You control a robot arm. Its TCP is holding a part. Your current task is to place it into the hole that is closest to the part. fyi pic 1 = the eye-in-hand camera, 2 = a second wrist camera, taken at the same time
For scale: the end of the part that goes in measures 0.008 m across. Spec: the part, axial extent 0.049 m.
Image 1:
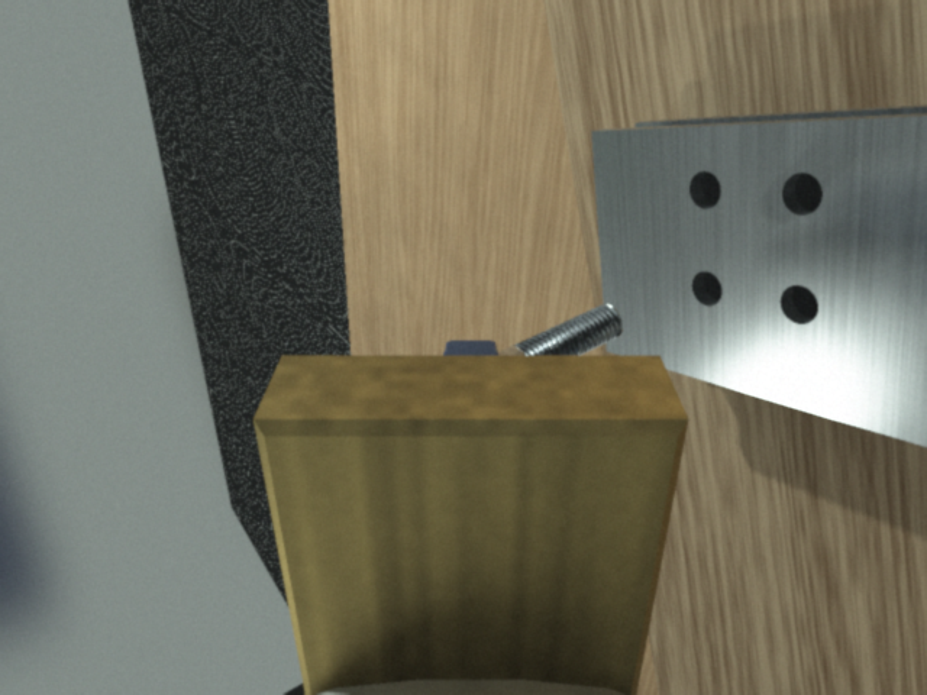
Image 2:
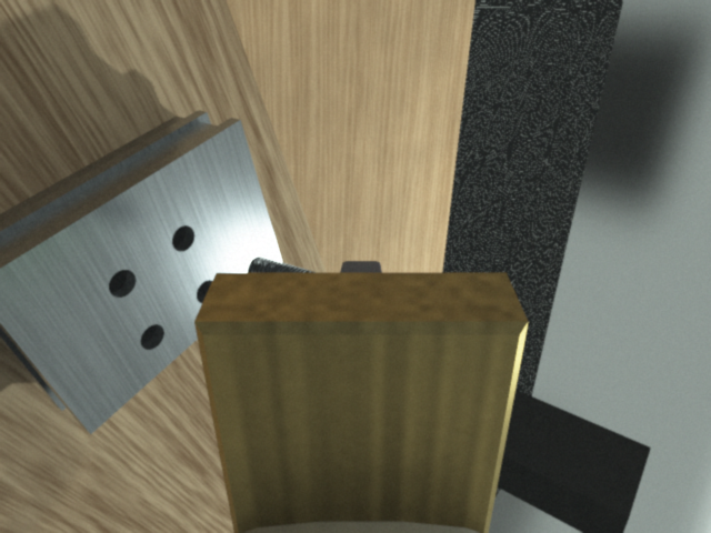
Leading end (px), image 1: (611, 320)
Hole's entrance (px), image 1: (706, 288)
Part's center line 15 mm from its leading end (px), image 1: (558, 345)
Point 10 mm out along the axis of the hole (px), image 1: (679, 299)
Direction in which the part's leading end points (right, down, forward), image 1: [0.82, -0.36, 0.45]
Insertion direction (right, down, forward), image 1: [0.81, -0.29, 0.51]
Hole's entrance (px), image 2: (183, 238)
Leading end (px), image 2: (256, 269)
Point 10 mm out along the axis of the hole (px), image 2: (204, 247)
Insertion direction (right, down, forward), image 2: [-0.81, -0.29, 0.51]
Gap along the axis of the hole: 31.3 mm
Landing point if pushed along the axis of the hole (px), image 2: (186, 239)
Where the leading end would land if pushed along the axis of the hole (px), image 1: (704, 284)
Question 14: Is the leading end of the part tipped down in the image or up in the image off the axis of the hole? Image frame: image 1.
Up
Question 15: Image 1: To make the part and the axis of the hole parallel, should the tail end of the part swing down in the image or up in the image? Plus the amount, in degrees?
3° up
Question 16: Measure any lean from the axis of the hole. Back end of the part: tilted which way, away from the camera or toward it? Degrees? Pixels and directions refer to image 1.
Away from the camera, 4°
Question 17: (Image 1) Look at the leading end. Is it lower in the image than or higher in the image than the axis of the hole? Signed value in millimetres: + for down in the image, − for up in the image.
-1.2
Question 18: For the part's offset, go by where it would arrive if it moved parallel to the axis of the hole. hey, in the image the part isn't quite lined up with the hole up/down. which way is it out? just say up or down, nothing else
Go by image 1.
up
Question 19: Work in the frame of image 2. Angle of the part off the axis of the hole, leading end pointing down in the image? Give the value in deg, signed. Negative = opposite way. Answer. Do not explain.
4
